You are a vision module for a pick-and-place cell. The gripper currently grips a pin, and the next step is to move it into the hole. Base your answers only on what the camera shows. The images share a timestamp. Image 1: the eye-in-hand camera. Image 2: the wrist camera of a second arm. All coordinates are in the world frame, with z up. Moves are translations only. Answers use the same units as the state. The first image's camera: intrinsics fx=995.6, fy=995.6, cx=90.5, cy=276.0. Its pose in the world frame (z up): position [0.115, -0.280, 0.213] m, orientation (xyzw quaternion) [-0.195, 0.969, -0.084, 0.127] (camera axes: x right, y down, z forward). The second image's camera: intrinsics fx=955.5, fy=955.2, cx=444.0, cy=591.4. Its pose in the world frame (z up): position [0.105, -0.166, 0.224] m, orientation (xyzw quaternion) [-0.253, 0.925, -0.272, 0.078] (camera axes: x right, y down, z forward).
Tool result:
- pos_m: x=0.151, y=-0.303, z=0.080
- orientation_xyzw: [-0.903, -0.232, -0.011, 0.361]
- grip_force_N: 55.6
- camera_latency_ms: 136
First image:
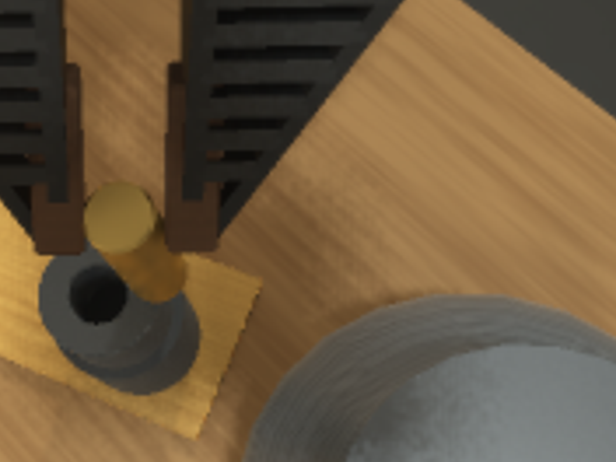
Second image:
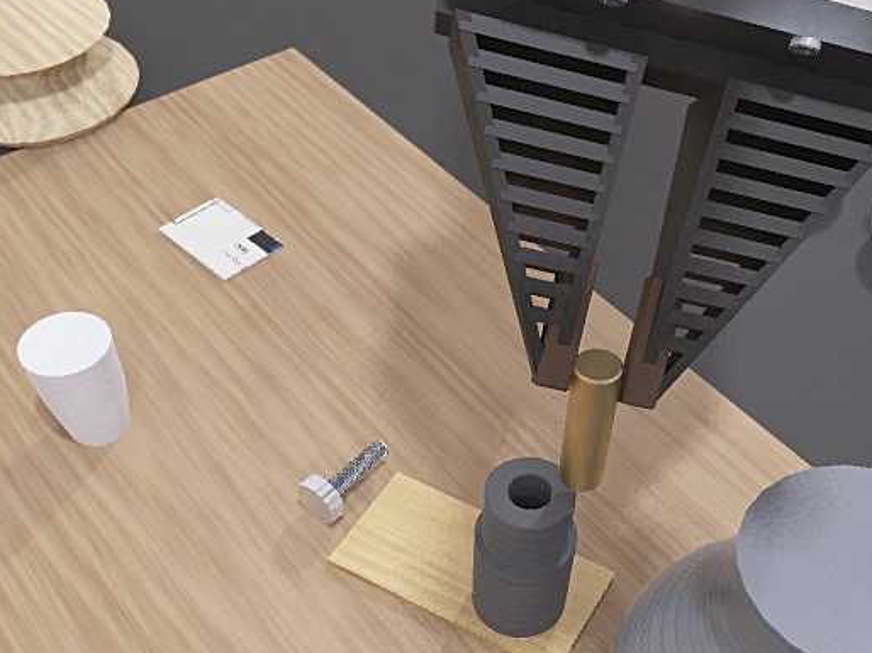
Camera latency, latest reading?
136 ms

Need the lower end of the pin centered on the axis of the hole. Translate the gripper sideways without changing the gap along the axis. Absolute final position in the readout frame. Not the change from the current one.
x=0.160, y=-0.296, z=0.080
